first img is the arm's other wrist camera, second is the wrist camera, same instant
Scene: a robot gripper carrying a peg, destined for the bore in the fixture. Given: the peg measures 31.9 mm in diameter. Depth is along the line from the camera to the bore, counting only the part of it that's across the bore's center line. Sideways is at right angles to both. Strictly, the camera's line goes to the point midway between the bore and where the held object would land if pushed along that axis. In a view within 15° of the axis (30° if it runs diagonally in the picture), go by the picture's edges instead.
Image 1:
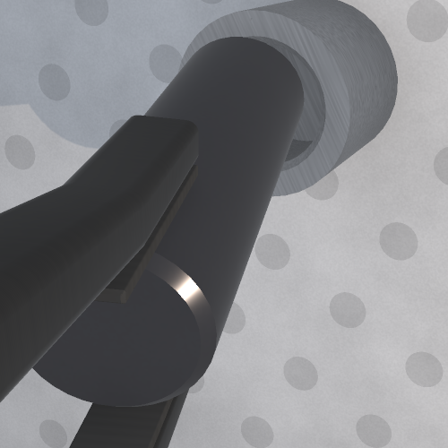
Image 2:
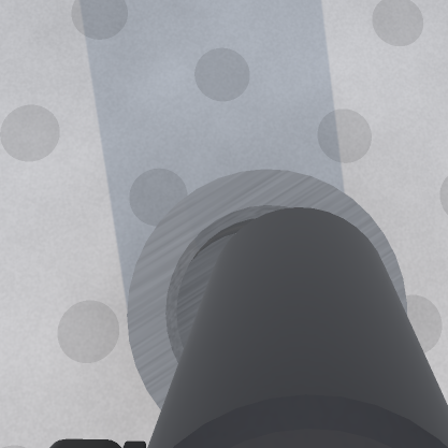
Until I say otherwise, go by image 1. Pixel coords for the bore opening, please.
(260, 105)

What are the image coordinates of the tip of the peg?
(243, 92)

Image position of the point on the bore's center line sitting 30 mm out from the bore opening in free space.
(202, 132)

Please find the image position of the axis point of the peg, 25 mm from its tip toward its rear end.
(221, 133)

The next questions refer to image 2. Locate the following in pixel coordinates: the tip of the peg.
(299, 295)

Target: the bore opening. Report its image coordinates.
(270, 309)

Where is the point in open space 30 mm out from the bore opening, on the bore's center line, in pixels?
(294, 304)

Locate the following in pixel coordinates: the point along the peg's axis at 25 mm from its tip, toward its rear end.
(300, 336)

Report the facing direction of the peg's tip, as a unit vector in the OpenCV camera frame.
[0.00, 0.00, 1.00]

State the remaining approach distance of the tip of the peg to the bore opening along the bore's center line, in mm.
6.0 mm

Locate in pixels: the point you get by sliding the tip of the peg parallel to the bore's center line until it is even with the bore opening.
(294, 296)

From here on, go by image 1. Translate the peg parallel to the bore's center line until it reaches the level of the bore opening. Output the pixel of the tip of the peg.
(254, 88)

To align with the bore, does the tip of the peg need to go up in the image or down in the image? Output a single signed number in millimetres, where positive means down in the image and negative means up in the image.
4.9

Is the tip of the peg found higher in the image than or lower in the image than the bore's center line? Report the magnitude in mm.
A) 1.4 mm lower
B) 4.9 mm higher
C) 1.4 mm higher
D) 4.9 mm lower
B

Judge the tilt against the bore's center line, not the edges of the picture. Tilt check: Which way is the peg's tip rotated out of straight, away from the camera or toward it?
The tip is rotated 9.3° away from the camera.

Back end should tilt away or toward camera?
away

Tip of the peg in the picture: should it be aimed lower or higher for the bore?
lower

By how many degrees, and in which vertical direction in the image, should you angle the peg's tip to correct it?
15.6° down
